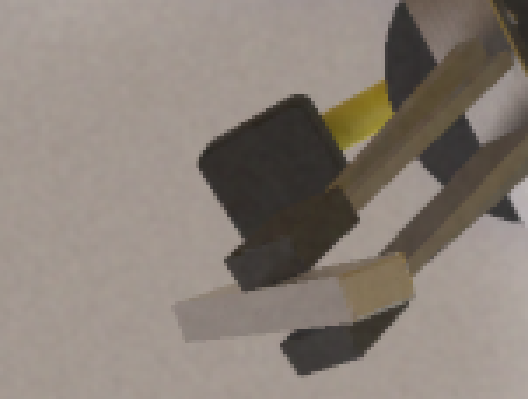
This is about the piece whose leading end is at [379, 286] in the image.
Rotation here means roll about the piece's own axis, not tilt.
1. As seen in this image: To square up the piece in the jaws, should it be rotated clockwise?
No
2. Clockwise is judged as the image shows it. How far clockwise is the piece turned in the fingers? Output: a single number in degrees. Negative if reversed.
15
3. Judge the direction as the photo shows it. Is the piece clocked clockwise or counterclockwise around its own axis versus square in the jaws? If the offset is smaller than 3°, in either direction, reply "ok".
Clockwise
